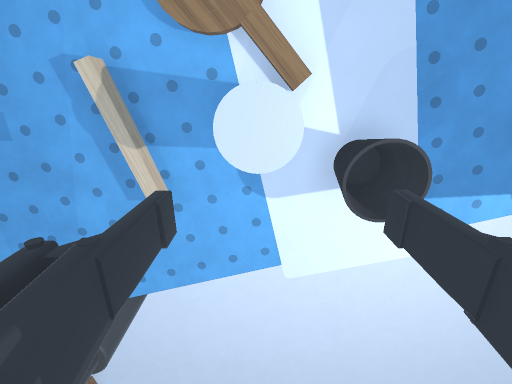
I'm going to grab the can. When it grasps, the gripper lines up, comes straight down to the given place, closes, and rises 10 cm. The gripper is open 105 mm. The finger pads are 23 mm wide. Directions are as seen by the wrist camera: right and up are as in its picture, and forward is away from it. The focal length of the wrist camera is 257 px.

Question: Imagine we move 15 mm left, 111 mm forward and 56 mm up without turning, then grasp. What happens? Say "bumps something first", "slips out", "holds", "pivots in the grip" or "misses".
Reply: holds

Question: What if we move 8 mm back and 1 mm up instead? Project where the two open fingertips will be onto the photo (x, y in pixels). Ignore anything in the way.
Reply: [169, 212] and [395, 211]

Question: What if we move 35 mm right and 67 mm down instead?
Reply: [243, 346] and [456, 347]
